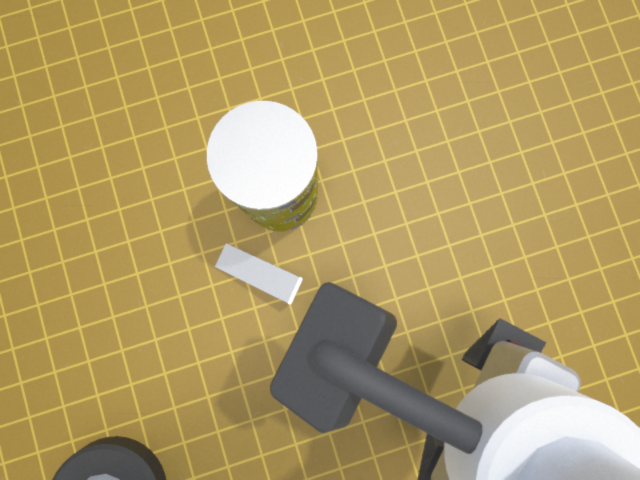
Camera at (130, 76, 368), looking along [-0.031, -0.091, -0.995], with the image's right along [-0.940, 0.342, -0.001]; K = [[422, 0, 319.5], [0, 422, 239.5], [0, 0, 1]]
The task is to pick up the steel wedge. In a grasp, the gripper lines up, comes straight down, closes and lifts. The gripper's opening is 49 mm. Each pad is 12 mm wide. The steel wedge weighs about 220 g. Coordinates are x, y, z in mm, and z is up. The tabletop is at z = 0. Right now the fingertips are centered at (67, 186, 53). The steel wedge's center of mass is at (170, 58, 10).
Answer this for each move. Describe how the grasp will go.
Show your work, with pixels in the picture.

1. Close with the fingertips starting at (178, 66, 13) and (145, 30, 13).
Open fingertips: (262, 289) and (285, 235)
Their height above the table: 13 mm
Way in: a finger hits the can at (262, 208).
Answer: A finger hits the can on the way in.
